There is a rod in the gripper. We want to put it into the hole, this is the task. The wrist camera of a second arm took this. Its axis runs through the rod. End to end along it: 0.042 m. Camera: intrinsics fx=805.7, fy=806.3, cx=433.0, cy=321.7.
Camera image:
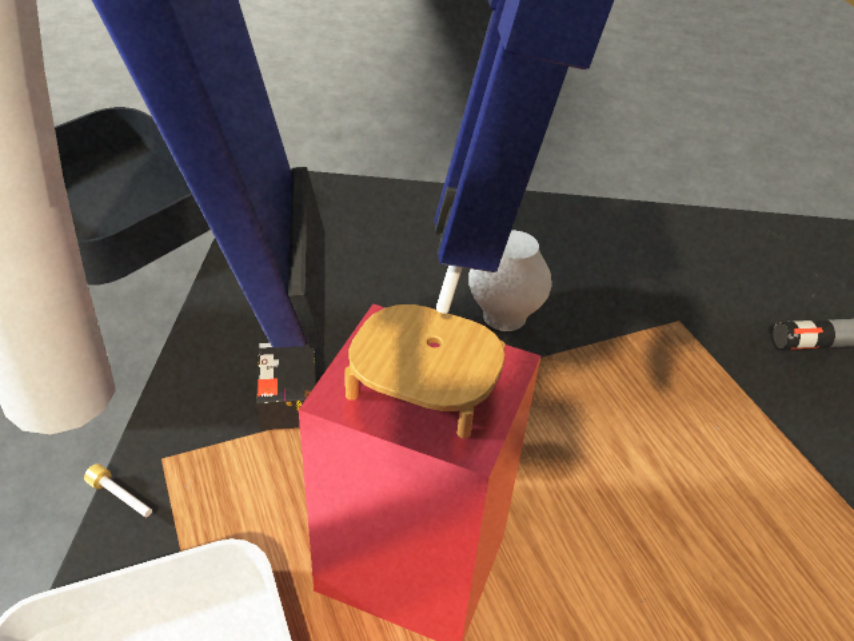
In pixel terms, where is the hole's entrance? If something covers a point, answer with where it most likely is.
(434, 341)
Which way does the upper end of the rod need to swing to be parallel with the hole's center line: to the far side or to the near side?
near side
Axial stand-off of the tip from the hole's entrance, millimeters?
16 mm
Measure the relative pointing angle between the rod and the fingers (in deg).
0
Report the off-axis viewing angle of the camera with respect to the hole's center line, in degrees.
46
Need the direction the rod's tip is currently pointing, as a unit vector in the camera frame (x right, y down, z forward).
[-0.23, 0.76, 0.61]
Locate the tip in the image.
(442, 309)
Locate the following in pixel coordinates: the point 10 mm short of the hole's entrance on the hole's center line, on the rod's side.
(436, 322)
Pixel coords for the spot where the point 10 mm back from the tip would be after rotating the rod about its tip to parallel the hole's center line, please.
(444, 287)
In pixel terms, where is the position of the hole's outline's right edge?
(441, 342)
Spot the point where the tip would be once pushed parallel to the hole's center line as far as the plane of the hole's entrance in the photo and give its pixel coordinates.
(439, 341)
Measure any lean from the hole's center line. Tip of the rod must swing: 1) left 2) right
2
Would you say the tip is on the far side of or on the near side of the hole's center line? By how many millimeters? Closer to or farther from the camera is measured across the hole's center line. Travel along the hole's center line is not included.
0 mm
